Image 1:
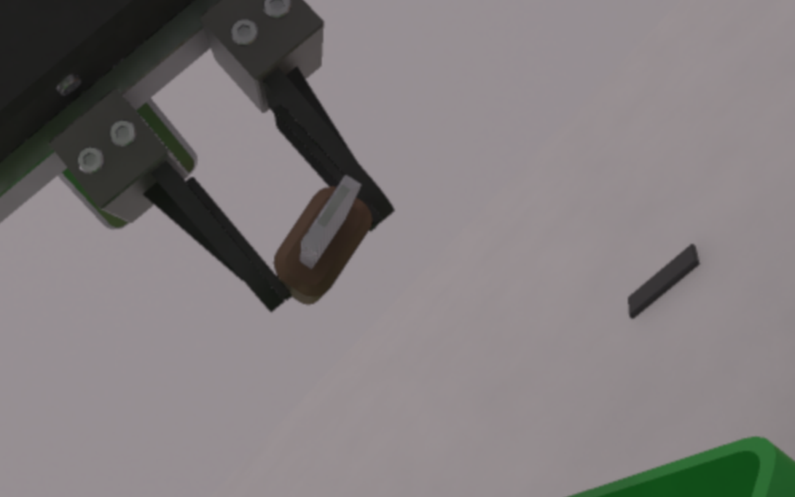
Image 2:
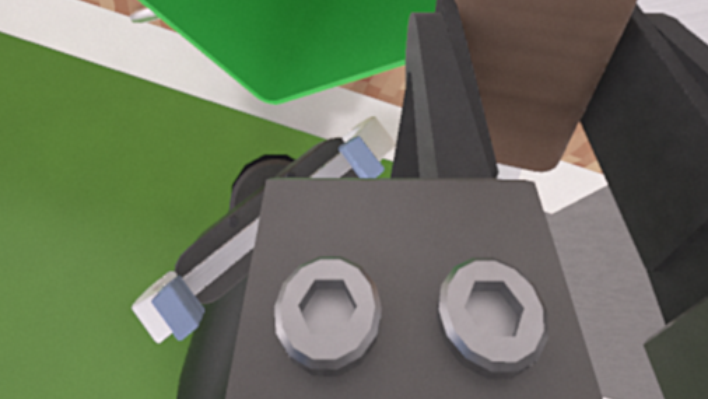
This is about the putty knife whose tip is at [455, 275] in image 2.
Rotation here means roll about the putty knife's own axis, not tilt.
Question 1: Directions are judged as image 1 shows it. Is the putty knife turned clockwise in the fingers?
no
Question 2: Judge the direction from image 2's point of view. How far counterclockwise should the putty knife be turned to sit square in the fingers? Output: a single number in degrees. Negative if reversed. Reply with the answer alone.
16.2
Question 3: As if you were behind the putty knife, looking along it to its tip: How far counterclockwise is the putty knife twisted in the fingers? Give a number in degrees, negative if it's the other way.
-16.2
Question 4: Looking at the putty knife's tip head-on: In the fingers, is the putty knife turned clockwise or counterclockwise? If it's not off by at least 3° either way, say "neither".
counterclockwise
